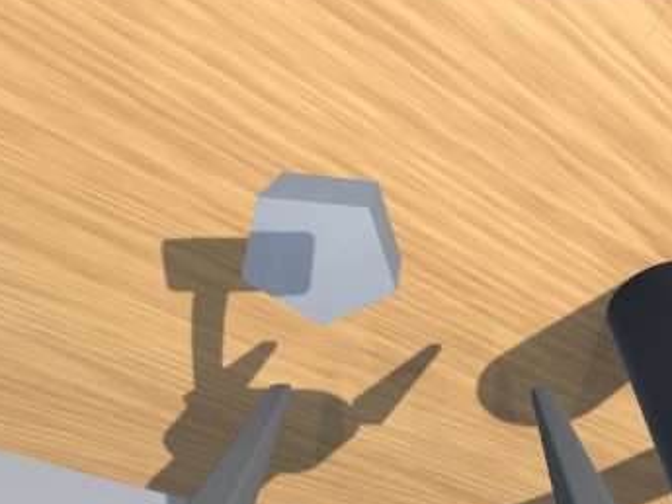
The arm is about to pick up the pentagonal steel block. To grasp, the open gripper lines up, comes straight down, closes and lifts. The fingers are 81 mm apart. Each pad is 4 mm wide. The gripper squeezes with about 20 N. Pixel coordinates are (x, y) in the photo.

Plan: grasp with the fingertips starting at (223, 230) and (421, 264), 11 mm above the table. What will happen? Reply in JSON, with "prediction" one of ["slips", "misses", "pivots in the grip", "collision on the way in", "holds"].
{"prediction": "holds"}
